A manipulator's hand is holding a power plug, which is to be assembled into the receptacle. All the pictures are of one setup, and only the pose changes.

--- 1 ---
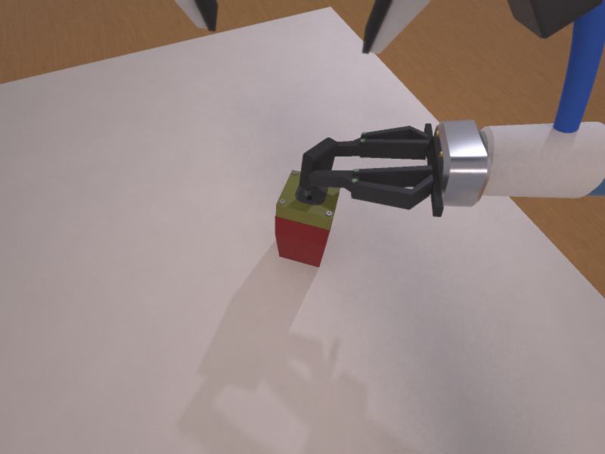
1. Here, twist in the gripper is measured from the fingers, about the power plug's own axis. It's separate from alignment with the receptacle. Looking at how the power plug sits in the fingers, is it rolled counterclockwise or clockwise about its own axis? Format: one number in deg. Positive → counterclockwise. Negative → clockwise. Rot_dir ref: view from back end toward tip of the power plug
-25

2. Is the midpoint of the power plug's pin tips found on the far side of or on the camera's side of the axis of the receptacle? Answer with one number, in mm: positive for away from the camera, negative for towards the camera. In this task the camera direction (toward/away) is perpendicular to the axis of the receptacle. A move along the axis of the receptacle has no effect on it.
2.2

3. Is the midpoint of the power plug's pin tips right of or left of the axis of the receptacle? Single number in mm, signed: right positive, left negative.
1.3

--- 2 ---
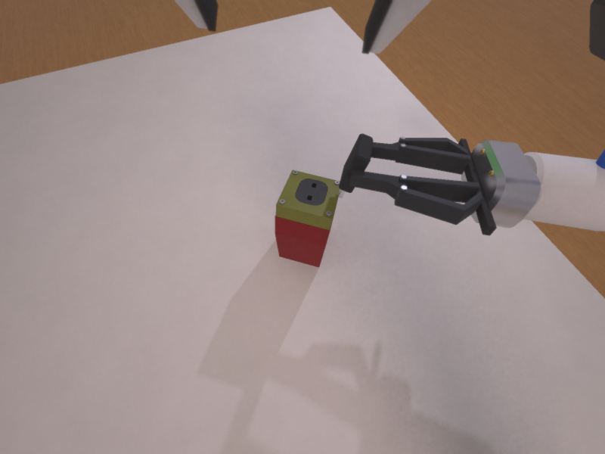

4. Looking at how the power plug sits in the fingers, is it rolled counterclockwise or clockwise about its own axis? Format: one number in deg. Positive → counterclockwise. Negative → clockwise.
0

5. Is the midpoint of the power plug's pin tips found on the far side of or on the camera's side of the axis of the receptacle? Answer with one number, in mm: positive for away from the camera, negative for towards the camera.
-1.2

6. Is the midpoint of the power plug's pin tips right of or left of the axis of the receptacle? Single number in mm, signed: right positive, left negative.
32.4

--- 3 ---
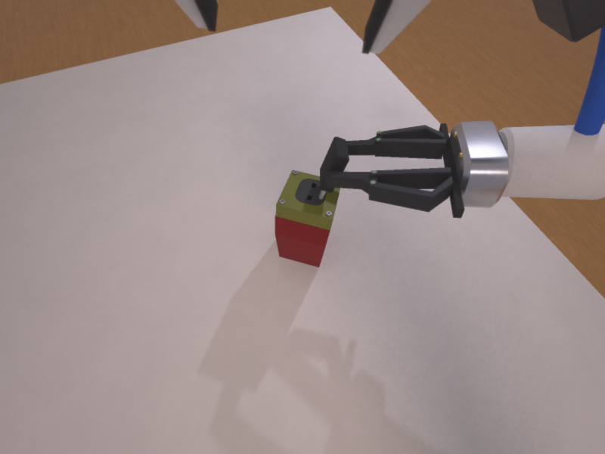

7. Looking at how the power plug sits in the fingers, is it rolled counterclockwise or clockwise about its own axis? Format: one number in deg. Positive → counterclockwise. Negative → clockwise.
9

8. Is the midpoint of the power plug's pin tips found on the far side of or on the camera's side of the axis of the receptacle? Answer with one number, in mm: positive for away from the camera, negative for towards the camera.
-1.1

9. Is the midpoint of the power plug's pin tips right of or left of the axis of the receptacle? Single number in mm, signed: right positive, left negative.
9.6

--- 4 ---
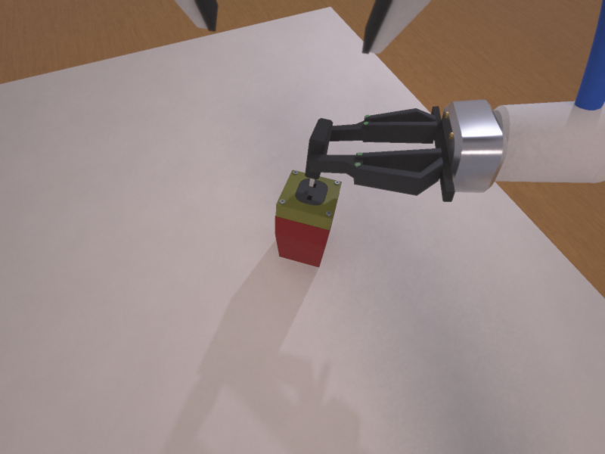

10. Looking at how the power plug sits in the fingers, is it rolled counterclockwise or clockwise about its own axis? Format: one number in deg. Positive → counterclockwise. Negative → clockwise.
0

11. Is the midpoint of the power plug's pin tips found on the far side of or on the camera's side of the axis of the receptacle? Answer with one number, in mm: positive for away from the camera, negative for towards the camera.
0.0

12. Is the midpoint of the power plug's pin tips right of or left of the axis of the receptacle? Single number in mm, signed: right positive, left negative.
0.0

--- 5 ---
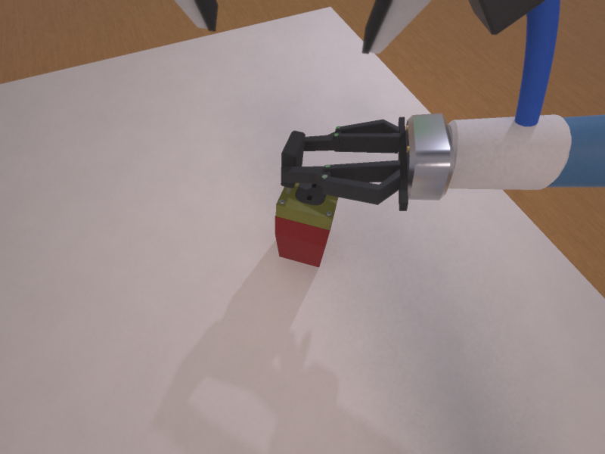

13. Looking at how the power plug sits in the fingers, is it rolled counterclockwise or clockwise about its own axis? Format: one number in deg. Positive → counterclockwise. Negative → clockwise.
0

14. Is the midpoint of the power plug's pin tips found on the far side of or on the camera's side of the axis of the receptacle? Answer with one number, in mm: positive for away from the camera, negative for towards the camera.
4.5

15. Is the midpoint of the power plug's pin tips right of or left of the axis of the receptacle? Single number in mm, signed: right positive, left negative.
-24.6

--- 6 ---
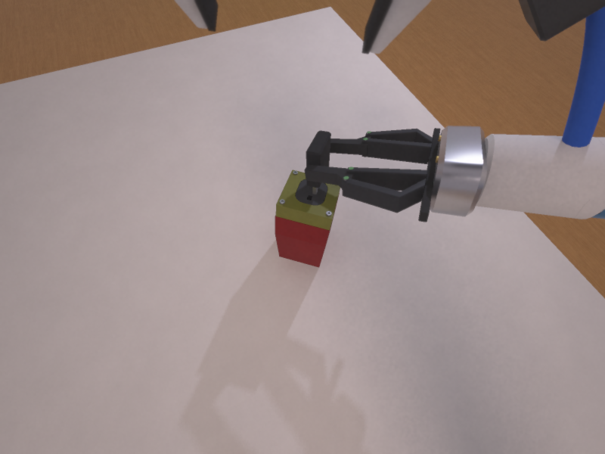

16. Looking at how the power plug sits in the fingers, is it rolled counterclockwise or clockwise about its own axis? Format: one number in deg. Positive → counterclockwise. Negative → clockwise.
4

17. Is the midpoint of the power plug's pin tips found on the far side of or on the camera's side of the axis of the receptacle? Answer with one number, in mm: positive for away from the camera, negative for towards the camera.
6.1

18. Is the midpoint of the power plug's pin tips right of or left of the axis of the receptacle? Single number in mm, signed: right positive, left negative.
6.1
